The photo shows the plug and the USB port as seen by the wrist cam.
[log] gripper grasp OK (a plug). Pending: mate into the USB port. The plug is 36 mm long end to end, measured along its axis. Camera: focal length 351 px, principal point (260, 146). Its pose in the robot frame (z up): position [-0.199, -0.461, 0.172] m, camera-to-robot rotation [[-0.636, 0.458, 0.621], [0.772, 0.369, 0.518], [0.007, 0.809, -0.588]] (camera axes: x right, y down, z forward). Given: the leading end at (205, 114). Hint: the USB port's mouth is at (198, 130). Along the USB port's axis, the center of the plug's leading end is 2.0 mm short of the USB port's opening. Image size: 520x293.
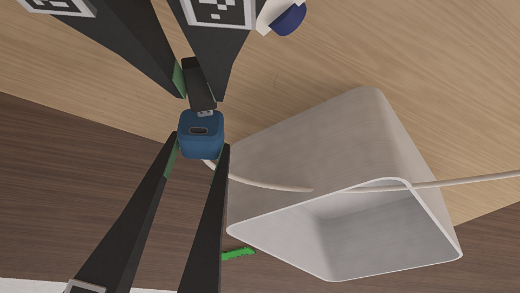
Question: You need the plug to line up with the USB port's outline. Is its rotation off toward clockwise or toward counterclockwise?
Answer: It's off toward counterclockwise.

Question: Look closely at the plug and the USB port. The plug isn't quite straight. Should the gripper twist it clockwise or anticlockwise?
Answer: clockwise

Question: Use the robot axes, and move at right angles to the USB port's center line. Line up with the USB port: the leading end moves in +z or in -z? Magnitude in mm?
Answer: +z, 9.0 mm

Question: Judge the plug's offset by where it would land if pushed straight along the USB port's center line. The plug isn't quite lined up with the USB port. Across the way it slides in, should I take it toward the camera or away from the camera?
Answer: toward

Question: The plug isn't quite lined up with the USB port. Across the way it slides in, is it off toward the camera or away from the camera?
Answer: away

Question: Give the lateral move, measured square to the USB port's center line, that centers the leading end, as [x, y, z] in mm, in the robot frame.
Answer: [1.9, -2.3, 9.0]

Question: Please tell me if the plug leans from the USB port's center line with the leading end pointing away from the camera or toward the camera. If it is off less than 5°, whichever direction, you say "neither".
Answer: neither

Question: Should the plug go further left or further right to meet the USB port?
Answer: left

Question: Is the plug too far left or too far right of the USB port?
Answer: right

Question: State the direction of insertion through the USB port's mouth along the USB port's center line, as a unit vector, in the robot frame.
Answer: [0.80, 0.60, -0.02]
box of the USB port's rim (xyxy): [189, 127, 207, 133]
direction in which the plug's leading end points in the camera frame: [-0.01, 0.58, 0.81]
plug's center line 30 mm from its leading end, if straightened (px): (200, 72)
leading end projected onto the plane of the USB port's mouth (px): (205, 117)
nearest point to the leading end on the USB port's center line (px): (198, 128)
